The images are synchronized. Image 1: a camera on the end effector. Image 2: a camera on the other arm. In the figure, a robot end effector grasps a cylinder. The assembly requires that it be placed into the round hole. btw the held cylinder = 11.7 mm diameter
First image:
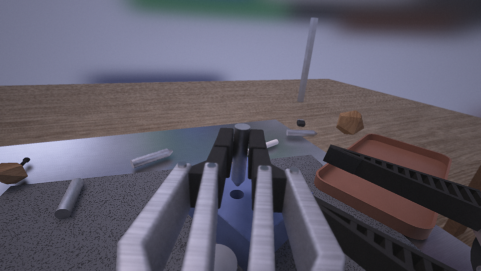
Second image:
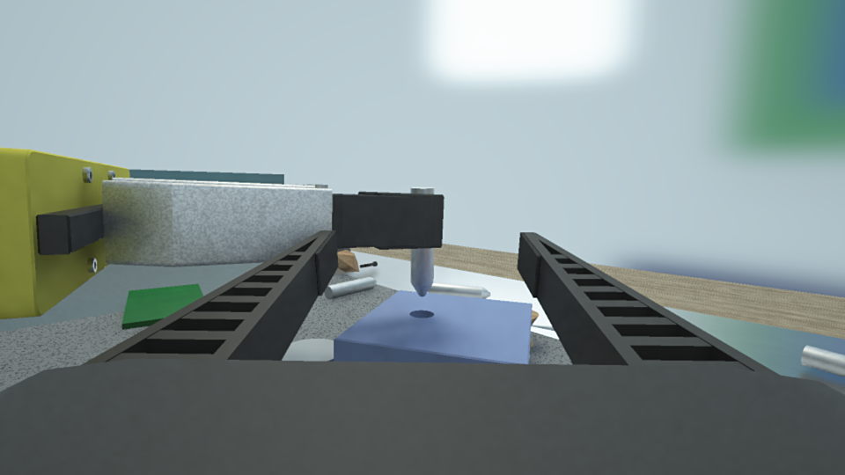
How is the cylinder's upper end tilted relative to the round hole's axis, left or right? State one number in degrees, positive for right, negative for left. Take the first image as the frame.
1.2
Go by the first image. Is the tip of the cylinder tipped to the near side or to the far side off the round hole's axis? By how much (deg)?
1.9° to the far side
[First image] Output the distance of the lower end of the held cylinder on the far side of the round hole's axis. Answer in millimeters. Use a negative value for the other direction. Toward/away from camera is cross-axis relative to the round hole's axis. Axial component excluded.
0
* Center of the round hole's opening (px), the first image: [236, 194]
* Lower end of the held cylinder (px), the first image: [237, 185]
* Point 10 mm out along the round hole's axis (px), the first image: [237, 184]
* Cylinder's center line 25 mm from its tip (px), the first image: [239, 160]
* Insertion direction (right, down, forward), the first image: [-0.05, 0.91, 0.41]
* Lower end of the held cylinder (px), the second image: [422, 295]
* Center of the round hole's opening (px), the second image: [421, 314]
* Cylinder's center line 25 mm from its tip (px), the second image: [422, 247]
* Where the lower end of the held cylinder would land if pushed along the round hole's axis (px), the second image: [421, 314]
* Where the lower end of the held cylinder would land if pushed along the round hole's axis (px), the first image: [236, 194]
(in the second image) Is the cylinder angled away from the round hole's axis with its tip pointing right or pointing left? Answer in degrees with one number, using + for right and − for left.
1.1
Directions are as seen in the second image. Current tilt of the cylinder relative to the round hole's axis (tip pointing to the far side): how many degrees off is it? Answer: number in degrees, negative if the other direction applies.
2.0
